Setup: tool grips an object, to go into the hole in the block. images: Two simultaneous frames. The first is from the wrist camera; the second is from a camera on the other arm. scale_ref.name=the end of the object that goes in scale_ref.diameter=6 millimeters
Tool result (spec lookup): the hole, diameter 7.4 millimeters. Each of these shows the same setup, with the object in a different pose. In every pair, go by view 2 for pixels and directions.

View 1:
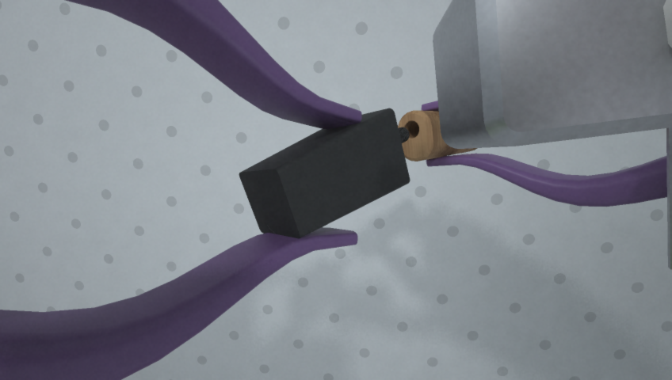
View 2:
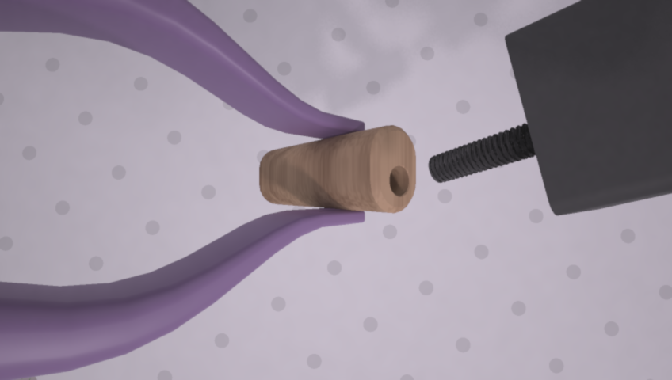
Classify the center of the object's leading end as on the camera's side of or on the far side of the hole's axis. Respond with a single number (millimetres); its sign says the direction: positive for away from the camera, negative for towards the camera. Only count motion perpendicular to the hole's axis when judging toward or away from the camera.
-3.3
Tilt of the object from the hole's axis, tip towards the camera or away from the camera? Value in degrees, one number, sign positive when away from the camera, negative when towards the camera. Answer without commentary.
-2

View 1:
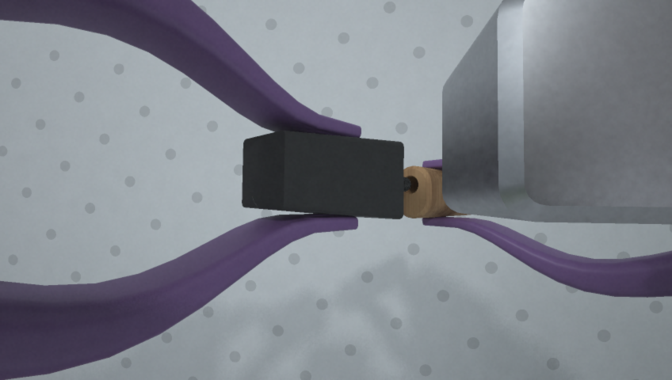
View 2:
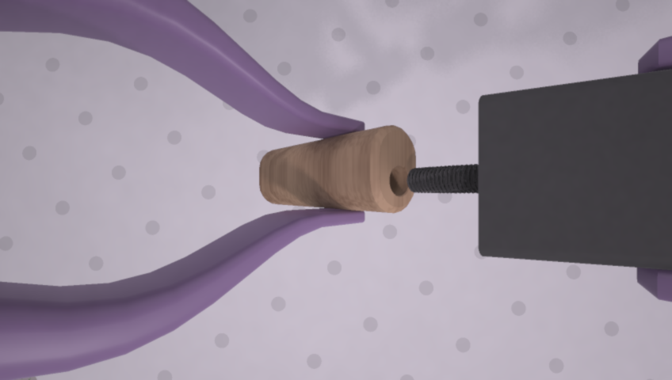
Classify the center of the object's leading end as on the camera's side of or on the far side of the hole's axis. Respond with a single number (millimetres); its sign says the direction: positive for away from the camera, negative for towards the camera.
0.0
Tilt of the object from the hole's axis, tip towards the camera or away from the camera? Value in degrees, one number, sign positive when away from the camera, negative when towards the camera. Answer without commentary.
0
